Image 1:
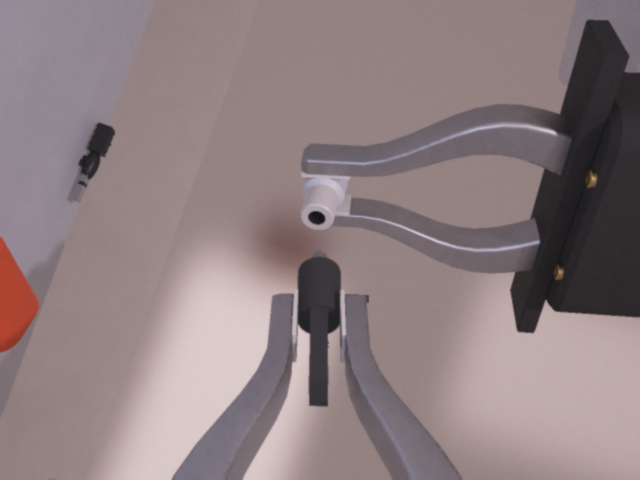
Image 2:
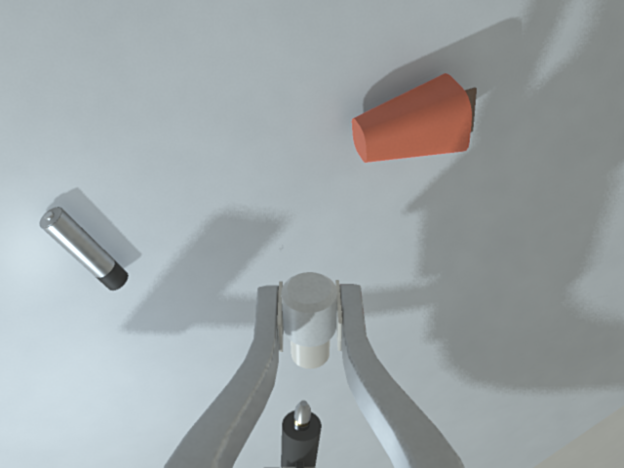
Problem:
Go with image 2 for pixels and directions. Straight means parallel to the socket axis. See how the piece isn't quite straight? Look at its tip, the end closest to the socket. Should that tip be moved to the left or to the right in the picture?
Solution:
Left
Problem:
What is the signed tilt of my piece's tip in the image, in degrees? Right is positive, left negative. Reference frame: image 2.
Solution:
5°
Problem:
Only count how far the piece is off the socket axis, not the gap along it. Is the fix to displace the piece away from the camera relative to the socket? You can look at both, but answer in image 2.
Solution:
Yes
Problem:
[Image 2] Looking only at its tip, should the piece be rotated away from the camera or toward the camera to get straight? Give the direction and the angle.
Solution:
Toward the camera, 9°
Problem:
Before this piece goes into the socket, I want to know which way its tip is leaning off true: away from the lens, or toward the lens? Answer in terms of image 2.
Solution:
Away from the lens
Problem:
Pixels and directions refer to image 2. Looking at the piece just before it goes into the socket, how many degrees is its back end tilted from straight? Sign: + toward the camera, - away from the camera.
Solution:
+9°
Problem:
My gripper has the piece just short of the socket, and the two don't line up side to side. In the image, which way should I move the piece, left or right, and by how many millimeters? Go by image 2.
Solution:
Right, 2.1 mm
